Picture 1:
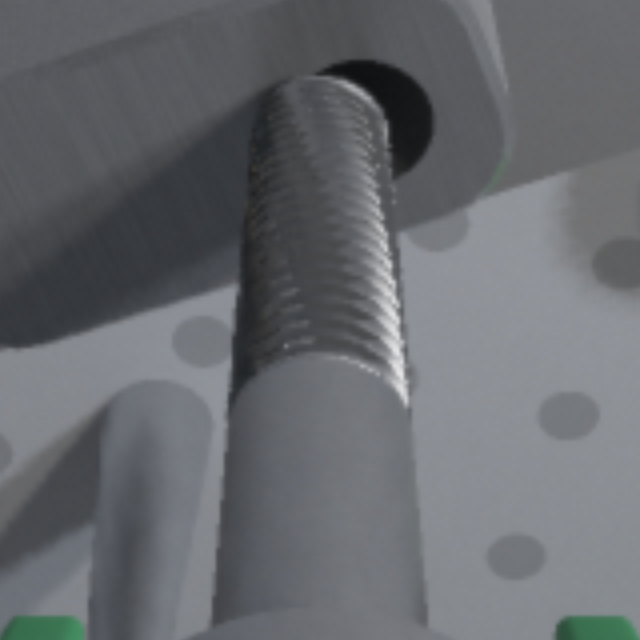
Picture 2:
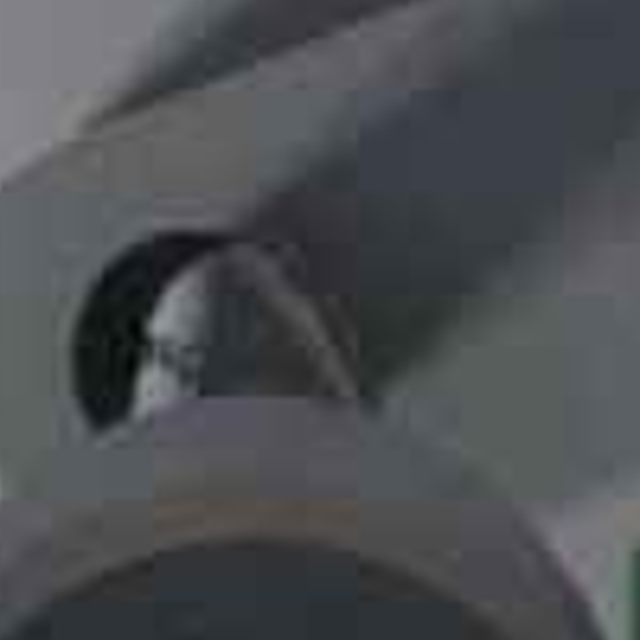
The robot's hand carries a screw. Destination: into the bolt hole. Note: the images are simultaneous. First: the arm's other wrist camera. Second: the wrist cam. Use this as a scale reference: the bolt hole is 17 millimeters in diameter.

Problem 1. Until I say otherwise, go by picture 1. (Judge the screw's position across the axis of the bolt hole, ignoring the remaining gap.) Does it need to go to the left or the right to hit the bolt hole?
right

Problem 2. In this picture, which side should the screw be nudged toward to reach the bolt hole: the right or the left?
It should be nudged toward the right.

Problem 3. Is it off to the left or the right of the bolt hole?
left

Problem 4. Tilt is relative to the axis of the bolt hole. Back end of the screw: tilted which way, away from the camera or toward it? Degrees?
Toward the camera, 5.0°

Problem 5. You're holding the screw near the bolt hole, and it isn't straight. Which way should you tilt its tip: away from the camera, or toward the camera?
toward
